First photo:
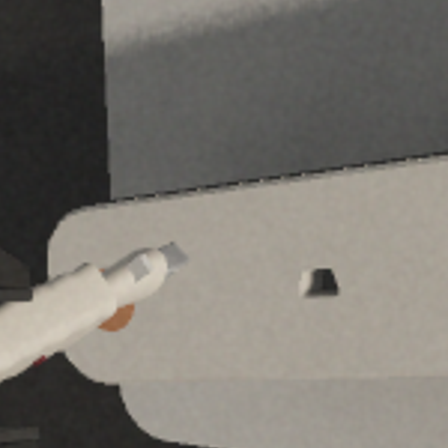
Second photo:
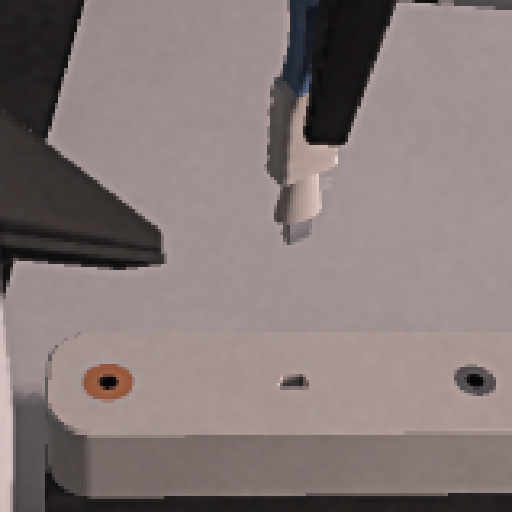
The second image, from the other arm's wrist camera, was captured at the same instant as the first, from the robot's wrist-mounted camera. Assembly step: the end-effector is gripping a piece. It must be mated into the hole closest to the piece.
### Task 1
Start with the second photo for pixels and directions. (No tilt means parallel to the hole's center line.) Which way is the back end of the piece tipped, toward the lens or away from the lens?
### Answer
Toward the lens

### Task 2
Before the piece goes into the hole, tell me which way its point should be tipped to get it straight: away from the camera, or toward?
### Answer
Toward

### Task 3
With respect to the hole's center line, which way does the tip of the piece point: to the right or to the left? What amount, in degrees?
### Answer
1° right

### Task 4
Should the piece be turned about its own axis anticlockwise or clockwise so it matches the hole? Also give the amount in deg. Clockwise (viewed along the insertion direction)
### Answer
24° clockwise

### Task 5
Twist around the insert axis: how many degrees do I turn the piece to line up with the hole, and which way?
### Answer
24°, clockwise

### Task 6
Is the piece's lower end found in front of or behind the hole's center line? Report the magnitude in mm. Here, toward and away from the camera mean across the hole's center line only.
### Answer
6.3 mm behind

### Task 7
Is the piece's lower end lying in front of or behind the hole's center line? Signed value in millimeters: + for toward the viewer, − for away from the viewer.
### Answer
-6.3

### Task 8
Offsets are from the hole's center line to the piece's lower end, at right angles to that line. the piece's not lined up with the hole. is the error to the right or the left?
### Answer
to the left
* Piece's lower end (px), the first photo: x=171, y=259
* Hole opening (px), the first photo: x=318, y=283
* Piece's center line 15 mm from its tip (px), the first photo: x=85, y=301
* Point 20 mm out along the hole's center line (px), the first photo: x=236, y=307
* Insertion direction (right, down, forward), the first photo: [0.62, -0.17, 0.76]
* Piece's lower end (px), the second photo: x=295, y=235
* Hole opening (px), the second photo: x=293, y=381
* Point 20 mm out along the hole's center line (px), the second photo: x=306, y=300
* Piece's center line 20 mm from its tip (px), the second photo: x=303, y=150
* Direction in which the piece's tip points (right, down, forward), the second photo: [0.00, 0.57, 0.82]
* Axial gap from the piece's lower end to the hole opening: 28.7 mm
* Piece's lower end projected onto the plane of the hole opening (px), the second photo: x=278, y=355
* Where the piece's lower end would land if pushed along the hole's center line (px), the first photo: x=297, y=231
